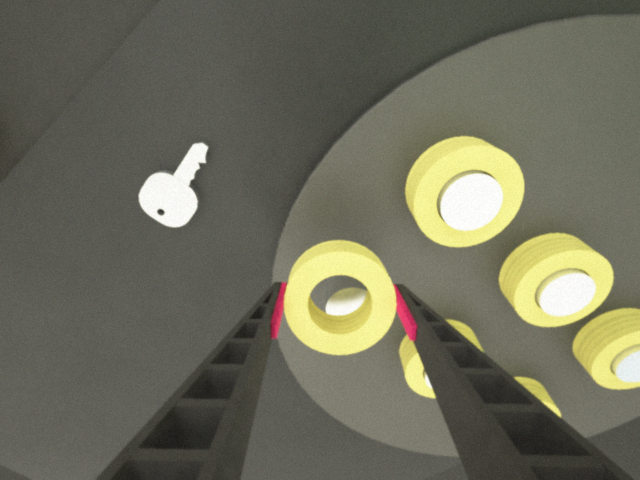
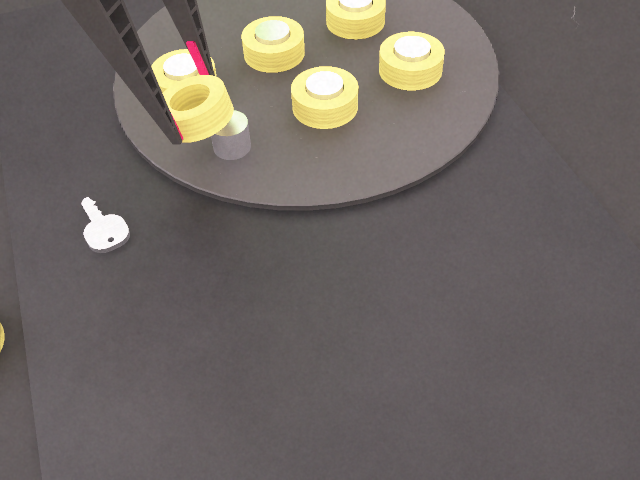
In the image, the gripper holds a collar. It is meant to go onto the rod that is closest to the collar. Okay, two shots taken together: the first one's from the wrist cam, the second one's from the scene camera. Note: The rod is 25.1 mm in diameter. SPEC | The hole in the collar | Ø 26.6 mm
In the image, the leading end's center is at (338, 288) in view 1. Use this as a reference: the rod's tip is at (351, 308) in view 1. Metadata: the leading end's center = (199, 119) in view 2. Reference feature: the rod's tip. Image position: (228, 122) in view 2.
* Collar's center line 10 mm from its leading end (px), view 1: (339, 297)
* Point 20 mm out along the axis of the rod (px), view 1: (355, 337)
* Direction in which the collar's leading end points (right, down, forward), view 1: [0.00, -0.26, 0.97]
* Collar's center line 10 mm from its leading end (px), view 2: (193, 106)
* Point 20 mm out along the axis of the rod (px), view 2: (224, 98)
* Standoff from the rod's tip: 6 mm
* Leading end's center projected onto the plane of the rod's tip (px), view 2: (201, 125)
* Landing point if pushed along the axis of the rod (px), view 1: (337, 281)
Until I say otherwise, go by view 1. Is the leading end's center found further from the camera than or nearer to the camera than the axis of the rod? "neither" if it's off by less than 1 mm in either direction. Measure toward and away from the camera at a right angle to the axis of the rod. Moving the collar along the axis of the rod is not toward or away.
Nearer
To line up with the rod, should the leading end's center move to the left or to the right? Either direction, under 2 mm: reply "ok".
Right
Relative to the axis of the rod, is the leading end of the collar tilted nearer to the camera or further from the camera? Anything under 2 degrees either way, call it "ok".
Further
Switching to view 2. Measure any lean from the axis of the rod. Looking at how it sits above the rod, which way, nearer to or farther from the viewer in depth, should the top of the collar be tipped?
Toward the viewer
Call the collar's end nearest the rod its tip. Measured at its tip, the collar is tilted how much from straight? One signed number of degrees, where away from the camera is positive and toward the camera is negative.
-7°
